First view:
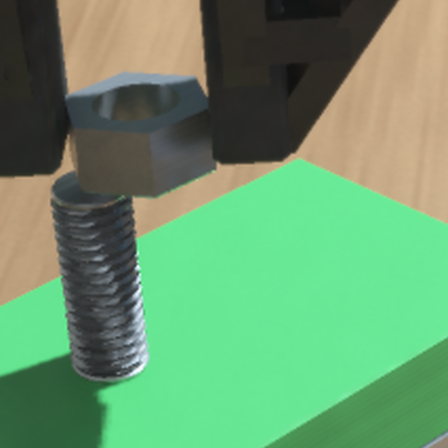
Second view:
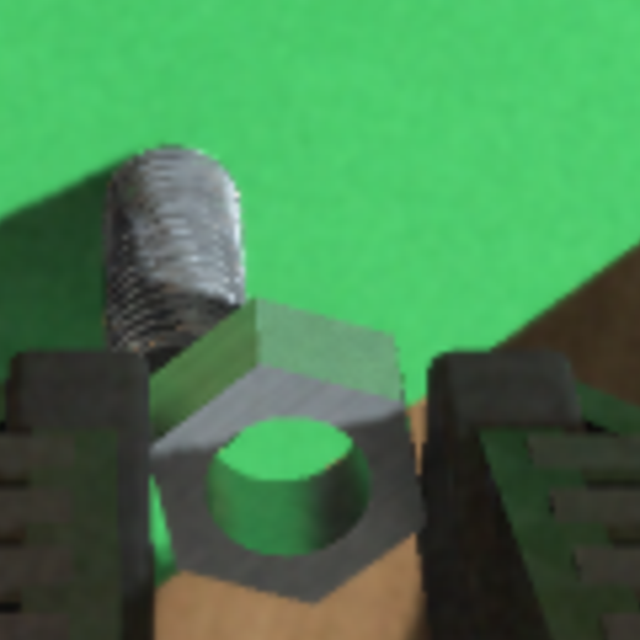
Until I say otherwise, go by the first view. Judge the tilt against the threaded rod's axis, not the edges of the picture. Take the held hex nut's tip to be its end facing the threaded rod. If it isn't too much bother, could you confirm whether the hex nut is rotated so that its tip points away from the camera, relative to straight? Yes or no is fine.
No
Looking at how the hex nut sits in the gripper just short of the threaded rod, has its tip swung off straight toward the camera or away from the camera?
Its tip has swung 2° toward the camera.
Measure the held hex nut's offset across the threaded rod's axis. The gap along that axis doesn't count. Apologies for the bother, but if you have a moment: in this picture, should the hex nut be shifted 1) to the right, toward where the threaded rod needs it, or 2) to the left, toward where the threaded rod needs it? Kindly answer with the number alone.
2
